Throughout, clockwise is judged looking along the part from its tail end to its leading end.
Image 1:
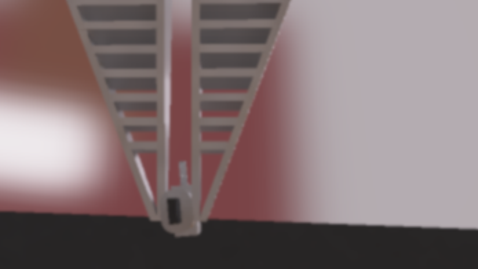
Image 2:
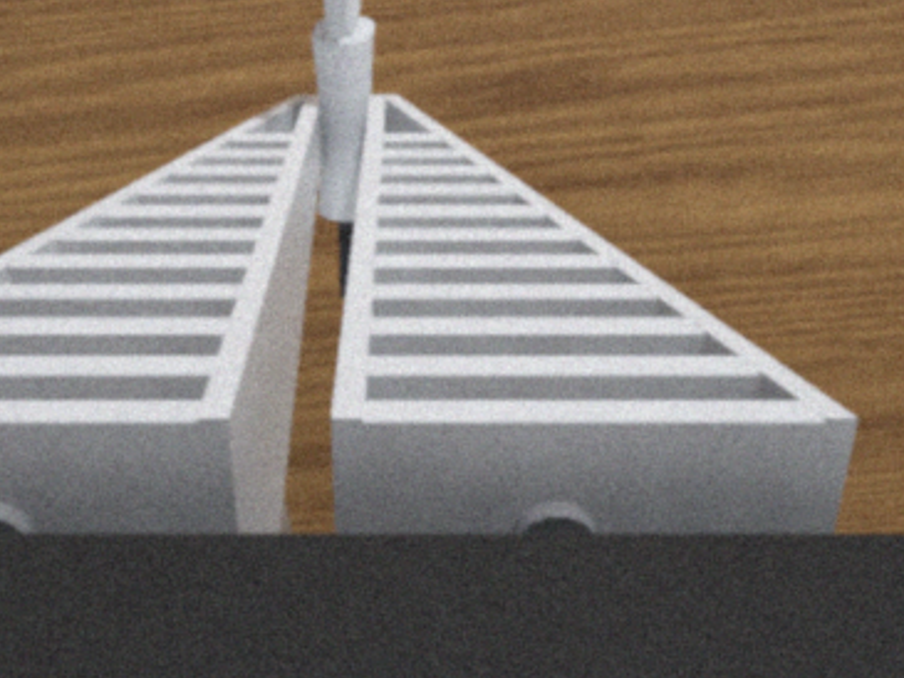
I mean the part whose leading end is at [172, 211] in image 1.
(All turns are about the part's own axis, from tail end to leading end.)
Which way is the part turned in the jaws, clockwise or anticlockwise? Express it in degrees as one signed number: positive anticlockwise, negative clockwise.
-5
